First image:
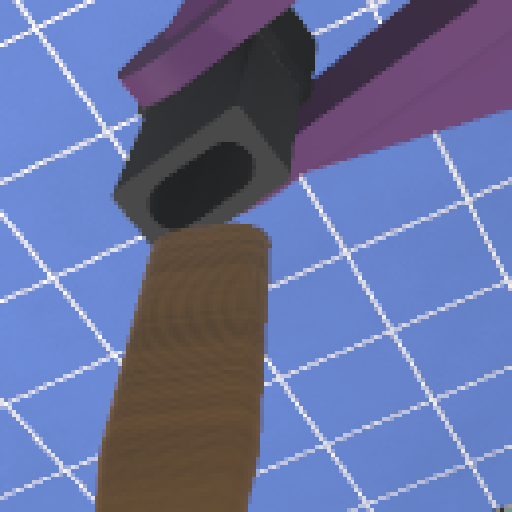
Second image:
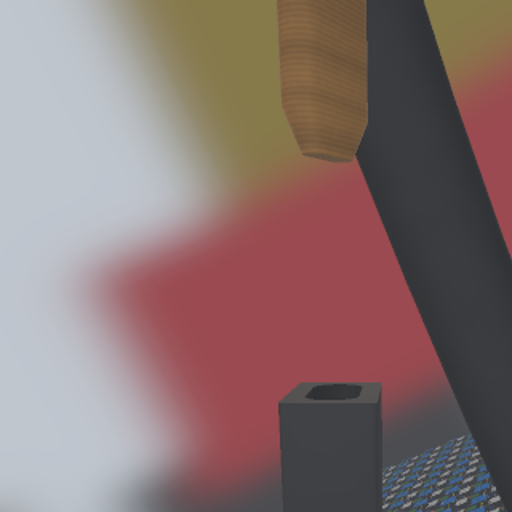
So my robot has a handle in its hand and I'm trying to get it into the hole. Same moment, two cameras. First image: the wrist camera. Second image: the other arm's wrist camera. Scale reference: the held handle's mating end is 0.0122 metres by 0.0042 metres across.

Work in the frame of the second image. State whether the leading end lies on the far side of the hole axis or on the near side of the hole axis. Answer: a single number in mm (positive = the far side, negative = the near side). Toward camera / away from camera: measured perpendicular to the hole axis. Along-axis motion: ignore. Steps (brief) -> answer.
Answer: The second image: leading end at (328, 158), hole at (335, 391)
The first image: leading end at (212, 237), hole at (200, 186)
Let g be the gap along the axis, d the offset away from the second image's camera, and s the offset to the right in the second image
s ≈ -0.1 mm
In the second image it looks 24.2 mm out along the axis: 0.99 g + 0.13 d = 24.2
In the first image it looks 4.7 mm out along the axis: 0.32 g + 0.79 d - 0.51 s = 4.7
Solving: g = 25.0 mm, d = -4.2 mm
Answer: -4.2
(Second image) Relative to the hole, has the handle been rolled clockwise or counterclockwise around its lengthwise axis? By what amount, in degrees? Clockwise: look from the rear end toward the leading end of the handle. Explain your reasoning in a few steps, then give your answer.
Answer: Across its leading end, its midline runs from (318, 158) to (338, 157)
Matched to the hole, that would run from (316, 158) to (340, 158)
So it's rolled about 29° clockwise
Answer: 29° clockwise
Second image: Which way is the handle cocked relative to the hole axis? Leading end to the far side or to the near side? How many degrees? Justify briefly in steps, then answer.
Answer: If it were straight, the handle would be seen about 100° from end-on
It's seen about 98° from end-on
Its rear end leans 100 - 98 = 2° to the near side, so its leading end points to the far side
Answer: 2° to the far side
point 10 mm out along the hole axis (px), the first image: (193, 214)
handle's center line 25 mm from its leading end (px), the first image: (198, 328)
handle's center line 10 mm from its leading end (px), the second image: (325, 48)
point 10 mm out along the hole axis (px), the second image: (333, 305)
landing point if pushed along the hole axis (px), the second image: (334, 396)
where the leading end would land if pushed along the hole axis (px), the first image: (229, 163)
